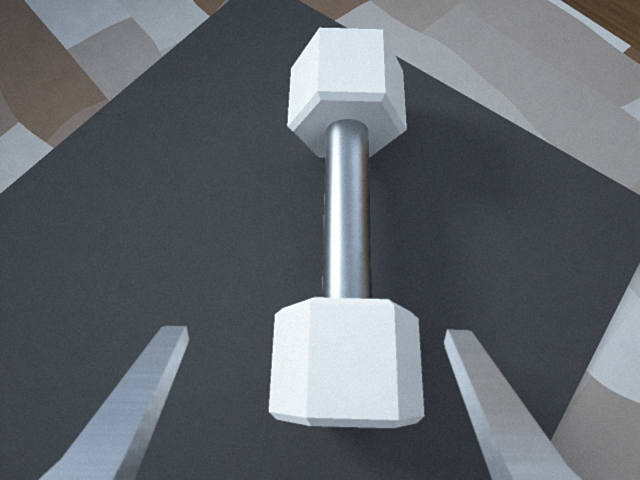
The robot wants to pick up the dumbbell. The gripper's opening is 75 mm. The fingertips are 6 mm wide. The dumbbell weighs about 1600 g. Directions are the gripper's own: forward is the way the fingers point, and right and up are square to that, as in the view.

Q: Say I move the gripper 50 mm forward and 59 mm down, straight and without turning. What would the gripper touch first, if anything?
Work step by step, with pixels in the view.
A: Path of the gripper's tip: (316, 334) to (316, 354)
Height above the table: 98 mm to 21 mm
After 51 mm, a finger hits the dumbbell at (407, 355).
Answer: The dumbbell

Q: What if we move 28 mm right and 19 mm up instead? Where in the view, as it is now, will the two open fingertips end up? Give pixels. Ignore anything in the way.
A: (281, 281) and (561, 285)

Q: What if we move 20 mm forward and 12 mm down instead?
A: (209, 318) and (423, 321)

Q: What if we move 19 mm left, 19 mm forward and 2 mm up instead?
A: (145, 287) and (373, 290)

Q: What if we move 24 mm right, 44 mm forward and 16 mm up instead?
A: (282, 217) and (486, 220)

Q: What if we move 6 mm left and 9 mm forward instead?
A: (175, 311) and (417, 315)

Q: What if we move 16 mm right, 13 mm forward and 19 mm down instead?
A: (255, 348) and (472, 351)

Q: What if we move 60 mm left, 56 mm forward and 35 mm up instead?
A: (54, 154) and (258, 157)

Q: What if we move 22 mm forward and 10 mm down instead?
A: (210, 310) and (423, 314)
